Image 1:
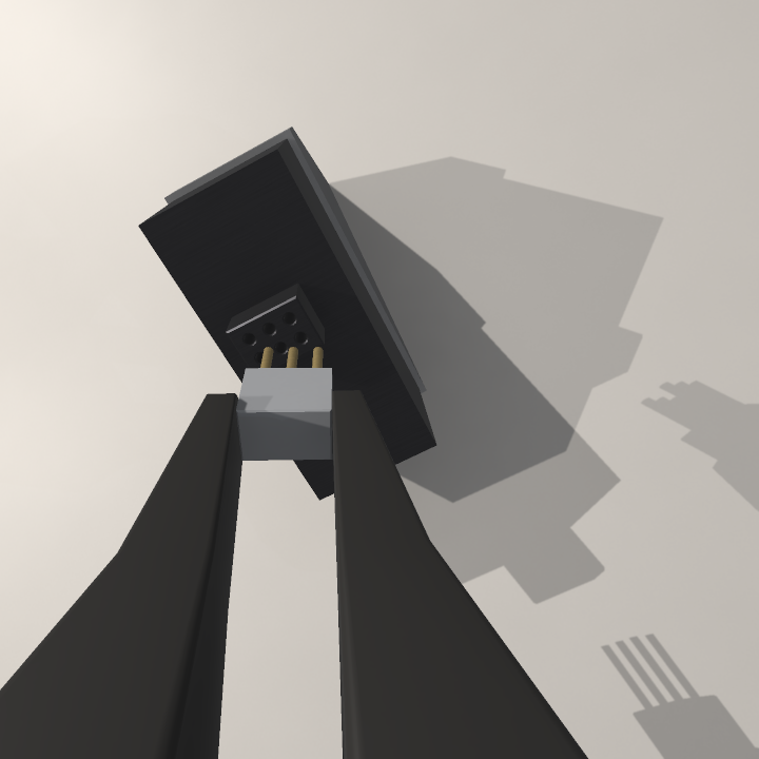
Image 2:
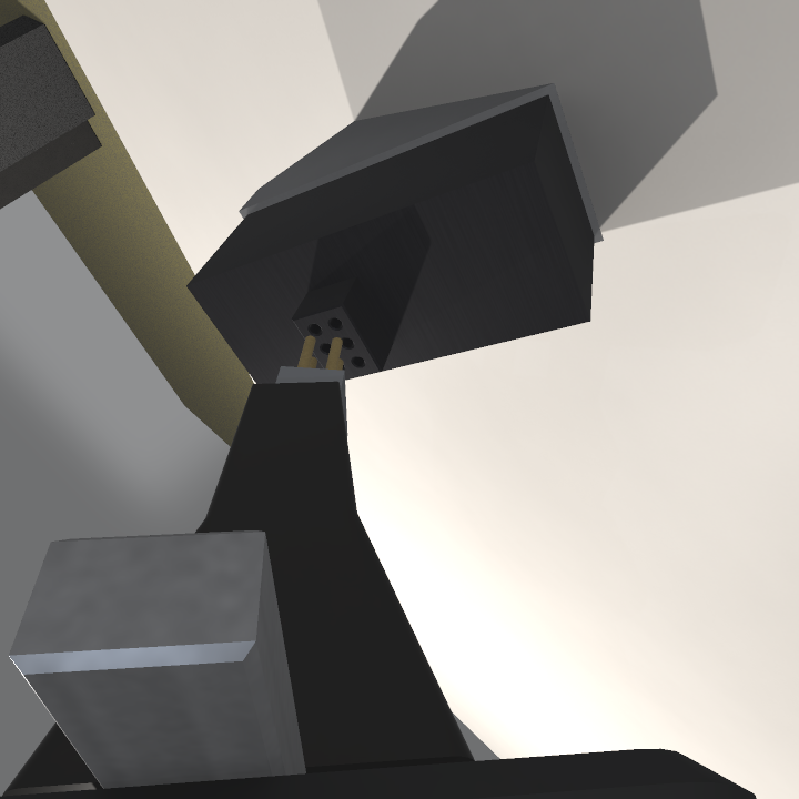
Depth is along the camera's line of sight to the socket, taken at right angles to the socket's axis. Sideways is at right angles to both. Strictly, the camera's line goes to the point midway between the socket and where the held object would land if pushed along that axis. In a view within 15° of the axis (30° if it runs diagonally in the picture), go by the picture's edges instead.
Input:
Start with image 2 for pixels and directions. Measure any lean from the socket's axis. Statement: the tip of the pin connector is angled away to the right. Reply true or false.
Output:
false

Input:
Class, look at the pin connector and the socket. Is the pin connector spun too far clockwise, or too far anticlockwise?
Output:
clockwise

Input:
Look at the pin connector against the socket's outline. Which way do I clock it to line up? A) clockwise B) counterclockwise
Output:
B

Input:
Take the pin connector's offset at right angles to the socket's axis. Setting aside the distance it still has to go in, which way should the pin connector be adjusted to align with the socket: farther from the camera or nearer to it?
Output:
Farther

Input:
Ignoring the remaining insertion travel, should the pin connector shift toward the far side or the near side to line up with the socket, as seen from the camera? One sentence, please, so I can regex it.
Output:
It should shift toward the far side.

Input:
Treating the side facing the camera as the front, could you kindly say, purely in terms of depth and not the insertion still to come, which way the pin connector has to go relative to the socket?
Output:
Toward the back
